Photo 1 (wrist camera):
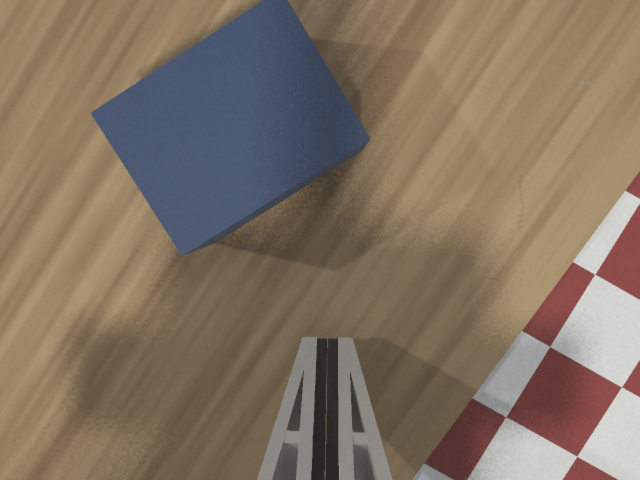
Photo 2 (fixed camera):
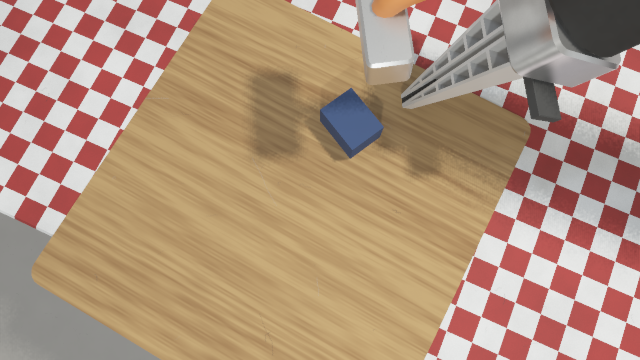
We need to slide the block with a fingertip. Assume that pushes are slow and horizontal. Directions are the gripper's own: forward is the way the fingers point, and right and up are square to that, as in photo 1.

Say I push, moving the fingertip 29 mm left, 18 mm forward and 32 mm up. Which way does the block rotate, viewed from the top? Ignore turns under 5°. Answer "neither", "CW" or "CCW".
CW

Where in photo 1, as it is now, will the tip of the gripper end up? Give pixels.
(199, 187)

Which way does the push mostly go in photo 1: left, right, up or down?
up

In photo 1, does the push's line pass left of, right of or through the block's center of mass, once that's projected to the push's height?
Left of it

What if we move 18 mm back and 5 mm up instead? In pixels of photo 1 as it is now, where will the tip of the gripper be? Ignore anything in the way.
(326, 403)
